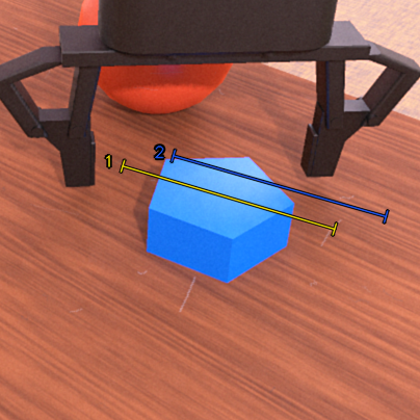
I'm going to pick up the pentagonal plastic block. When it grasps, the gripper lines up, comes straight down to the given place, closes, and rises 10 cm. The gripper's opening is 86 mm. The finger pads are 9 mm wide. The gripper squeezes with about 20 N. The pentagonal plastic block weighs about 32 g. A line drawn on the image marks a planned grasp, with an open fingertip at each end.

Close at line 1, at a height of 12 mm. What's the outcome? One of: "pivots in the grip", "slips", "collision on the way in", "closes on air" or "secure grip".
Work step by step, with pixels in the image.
Open fingertips: (122, 166) and (334, 229)
Way in: clear.
The fingers overlap it by 8 mm from their tips.
Width at the pads: 52 mm
Once gripped, the pads press on it head-on.
Weight: about 32 g
Center of mass: (215, 213), 9 mm horizontally from the middle of where it's gripped
The pads can hold that.
Answer: secure grip
